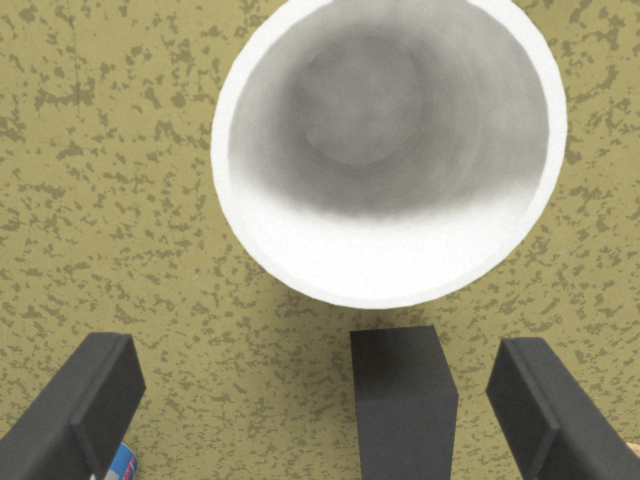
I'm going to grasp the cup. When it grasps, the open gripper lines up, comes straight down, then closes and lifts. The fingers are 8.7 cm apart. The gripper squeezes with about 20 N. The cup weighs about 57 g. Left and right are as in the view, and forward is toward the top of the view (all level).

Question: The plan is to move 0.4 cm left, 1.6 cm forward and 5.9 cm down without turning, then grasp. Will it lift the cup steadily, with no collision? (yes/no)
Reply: no

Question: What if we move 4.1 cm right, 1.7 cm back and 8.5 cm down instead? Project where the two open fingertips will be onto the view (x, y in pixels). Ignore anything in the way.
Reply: (312, 247) and (506, 250)

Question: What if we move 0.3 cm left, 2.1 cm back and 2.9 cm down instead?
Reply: (177, 342) and (438, 345)

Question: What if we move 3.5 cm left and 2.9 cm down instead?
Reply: (60, 291) and (343, 294)

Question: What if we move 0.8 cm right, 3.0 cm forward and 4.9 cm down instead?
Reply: (205, 176) and (481, 180)
